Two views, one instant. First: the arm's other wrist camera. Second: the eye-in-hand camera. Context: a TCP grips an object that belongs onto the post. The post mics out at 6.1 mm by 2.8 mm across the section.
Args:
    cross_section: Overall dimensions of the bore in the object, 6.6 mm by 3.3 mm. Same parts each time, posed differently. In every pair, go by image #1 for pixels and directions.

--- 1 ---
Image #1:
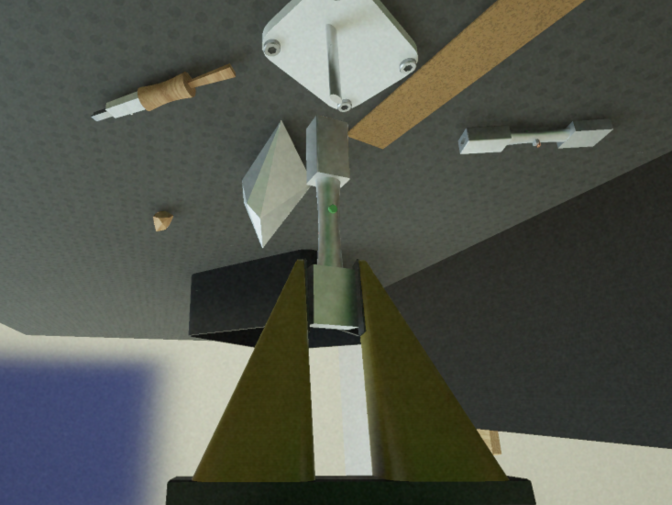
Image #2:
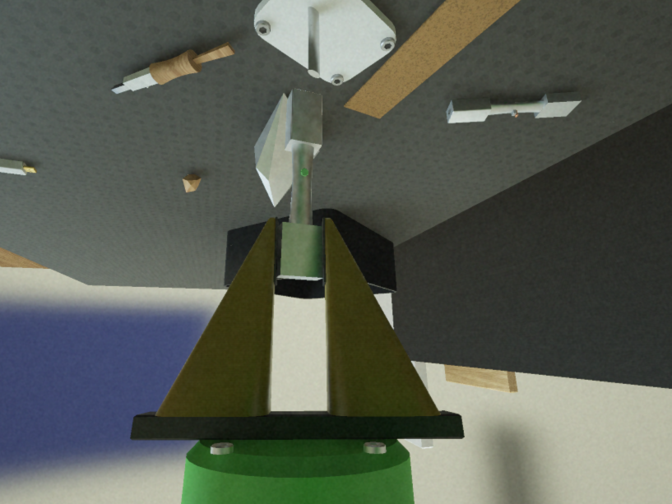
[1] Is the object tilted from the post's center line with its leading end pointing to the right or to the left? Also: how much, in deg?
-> 2 degrees right
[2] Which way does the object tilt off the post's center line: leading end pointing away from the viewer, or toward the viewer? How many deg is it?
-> 1 degree toward

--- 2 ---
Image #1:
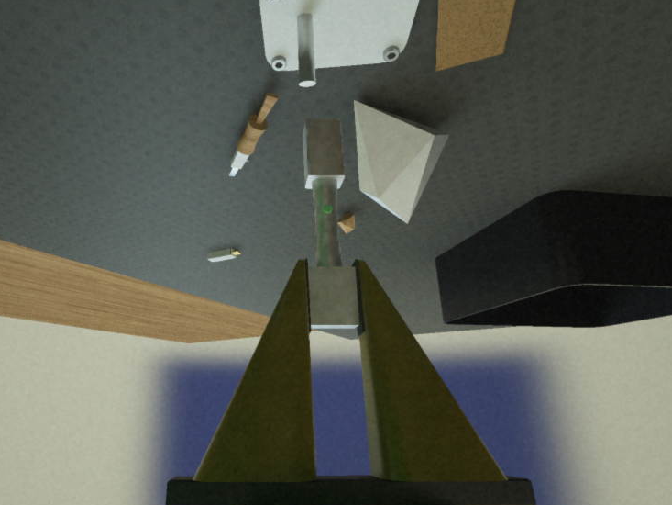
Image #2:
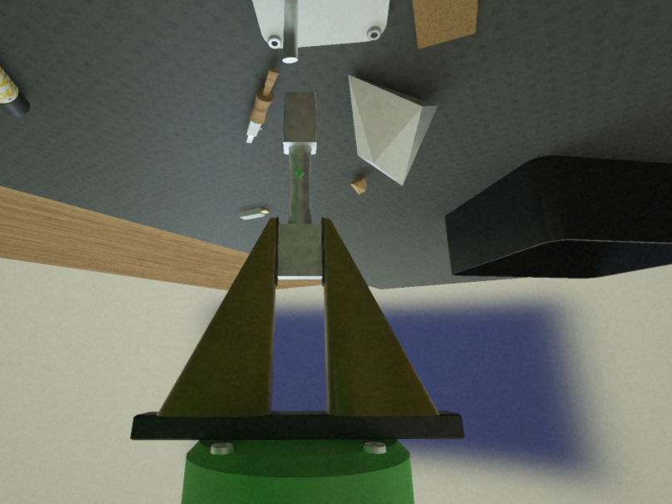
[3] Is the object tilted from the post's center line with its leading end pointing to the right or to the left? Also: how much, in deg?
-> 0 degrees
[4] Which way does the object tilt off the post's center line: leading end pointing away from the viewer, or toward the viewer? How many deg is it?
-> 0 degrees

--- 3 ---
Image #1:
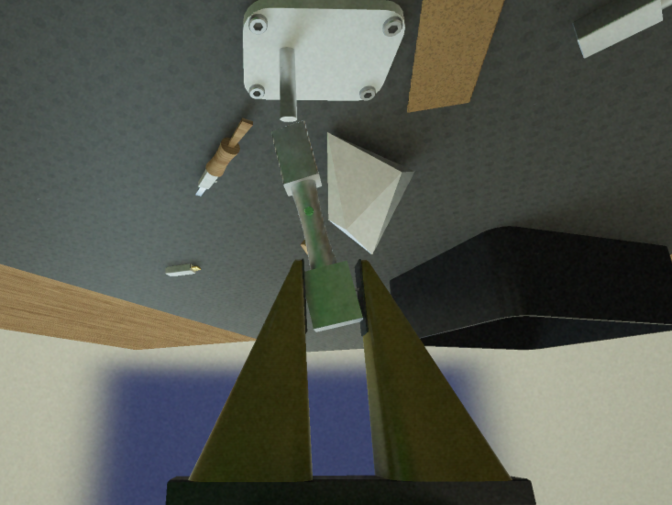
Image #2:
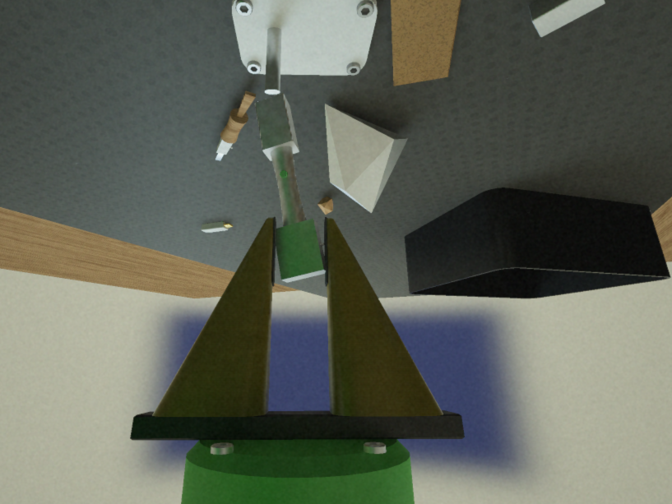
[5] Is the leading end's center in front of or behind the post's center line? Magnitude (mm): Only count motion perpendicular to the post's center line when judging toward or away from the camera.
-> 0.0 mm
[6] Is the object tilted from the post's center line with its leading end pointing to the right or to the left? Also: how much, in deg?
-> 11 degrees left
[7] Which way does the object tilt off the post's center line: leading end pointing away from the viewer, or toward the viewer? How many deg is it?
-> 0 degrees

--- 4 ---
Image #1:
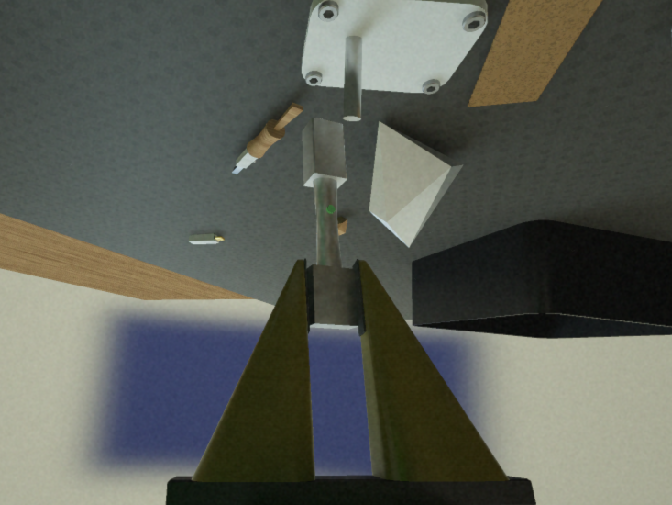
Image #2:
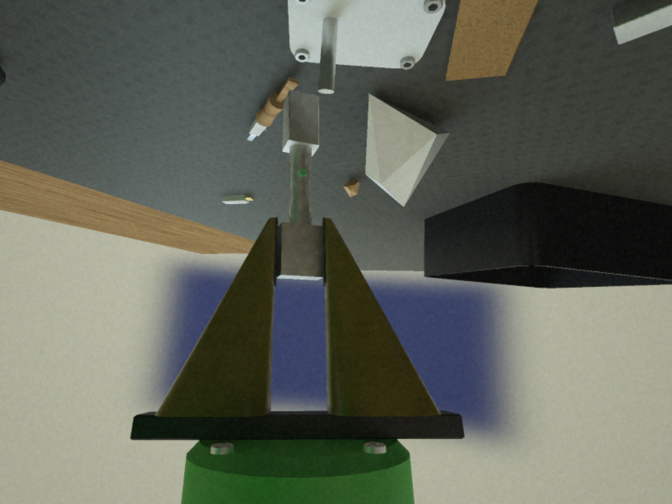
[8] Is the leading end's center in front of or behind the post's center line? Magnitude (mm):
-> 2.4 mm behind
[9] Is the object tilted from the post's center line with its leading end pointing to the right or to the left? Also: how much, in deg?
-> 5 degrees left
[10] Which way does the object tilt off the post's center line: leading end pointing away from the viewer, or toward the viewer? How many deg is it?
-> 4 degrees away
